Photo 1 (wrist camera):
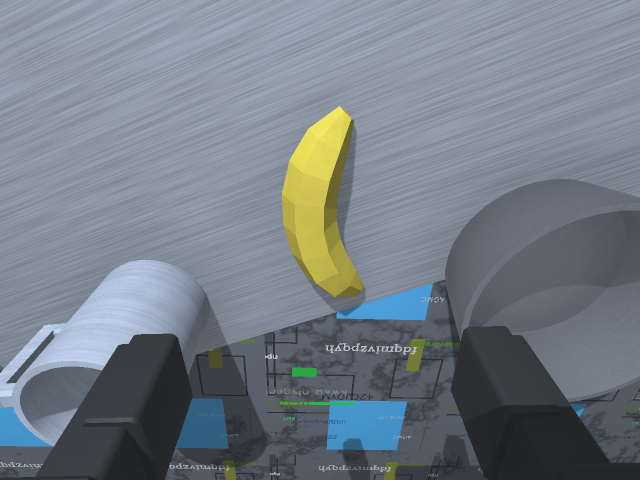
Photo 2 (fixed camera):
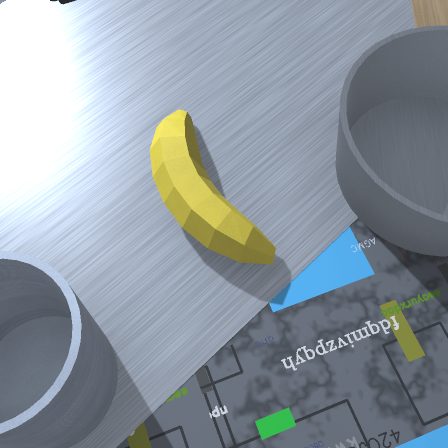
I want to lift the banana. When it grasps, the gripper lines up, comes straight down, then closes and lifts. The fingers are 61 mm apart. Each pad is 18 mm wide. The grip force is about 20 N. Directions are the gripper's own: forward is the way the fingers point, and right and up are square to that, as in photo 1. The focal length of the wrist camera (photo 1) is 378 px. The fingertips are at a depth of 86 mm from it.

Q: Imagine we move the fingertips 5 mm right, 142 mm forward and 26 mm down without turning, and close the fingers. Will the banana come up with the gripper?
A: Yes

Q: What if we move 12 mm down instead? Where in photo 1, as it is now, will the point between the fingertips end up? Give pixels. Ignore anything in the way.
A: [322, 399]
